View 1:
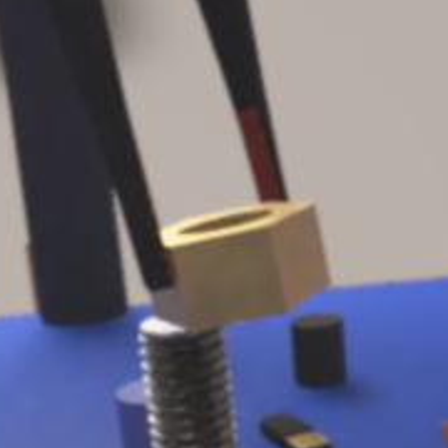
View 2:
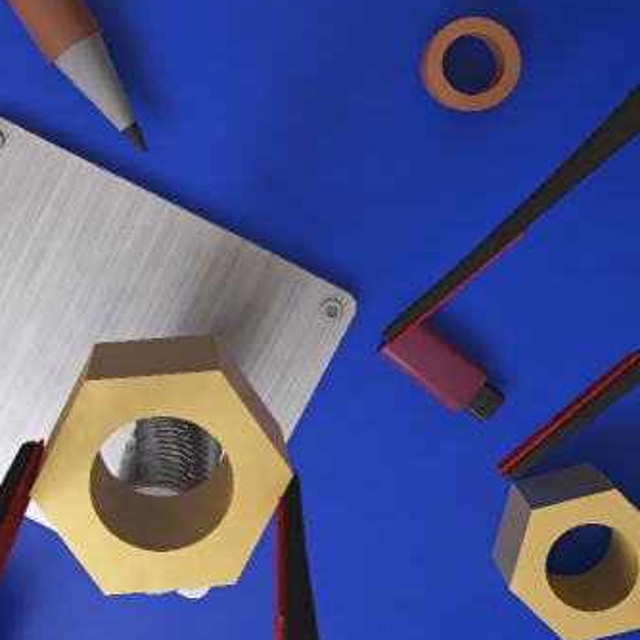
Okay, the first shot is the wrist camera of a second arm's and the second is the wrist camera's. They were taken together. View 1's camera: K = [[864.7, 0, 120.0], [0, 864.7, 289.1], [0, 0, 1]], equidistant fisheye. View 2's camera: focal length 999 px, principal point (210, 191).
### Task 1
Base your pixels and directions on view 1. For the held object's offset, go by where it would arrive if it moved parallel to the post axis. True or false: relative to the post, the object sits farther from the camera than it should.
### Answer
False

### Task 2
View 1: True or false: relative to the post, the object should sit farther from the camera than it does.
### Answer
True

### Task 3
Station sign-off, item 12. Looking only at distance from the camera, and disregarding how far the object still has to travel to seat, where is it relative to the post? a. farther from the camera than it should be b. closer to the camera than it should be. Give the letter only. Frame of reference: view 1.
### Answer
b

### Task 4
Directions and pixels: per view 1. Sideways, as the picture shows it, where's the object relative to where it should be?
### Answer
Too far right

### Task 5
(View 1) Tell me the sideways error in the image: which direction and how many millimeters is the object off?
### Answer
Right, 13.5 mm

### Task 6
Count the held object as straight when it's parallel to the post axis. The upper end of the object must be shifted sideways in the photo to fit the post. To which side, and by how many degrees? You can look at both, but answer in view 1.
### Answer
Right, 6°

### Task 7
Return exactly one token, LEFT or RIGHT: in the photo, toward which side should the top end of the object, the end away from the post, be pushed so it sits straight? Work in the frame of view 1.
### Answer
RIGHT
